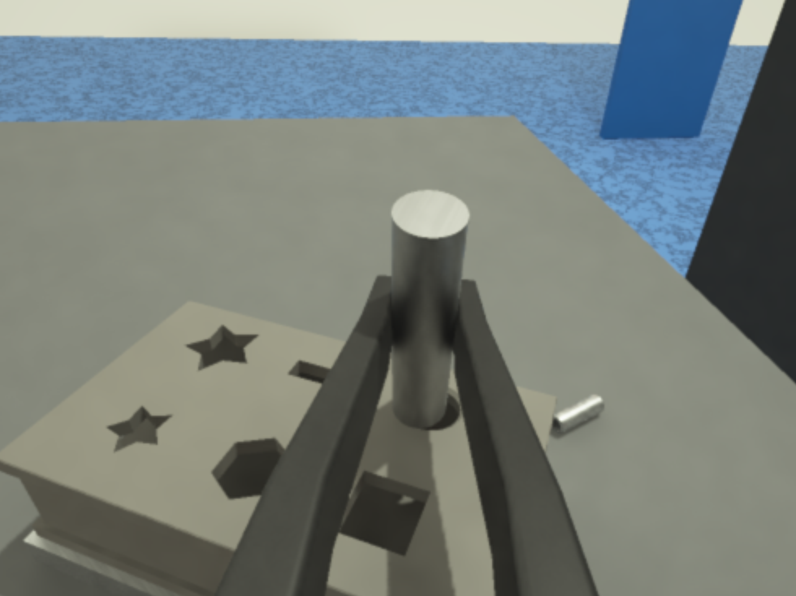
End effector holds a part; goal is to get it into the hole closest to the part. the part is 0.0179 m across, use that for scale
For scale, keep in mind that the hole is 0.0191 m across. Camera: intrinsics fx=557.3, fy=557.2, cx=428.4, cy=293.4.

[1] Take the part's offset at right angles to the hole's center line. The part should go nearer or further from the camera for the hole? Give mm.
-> Further, 1.7 mm.
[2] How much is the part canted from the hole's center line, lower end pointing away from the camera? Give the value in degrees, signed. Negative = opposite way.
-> +11
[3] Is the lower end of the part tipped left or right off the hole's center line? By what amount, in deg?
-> 0°
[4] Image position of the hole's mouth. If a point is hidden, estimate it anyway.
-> (432, 405)
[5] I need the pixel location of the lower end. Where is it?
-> (419, 404)
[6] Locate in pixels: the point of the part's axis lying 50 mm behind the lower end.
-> (425, 299)
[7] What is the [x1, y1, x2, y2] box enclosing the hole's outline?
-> [403, 385, 460, 427]
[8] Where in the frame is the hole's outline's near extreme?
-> (431, 427)
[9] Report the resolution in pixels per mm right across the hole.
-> 3.0
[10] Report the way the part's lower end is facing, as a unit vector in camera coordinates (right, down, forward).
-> [-0.05, 0.70, 0.71]
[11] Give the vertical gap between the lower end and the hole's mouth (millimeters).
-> 1.9 mm
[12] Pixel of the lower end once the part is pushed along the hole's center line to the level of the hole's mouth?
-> (418, 408)
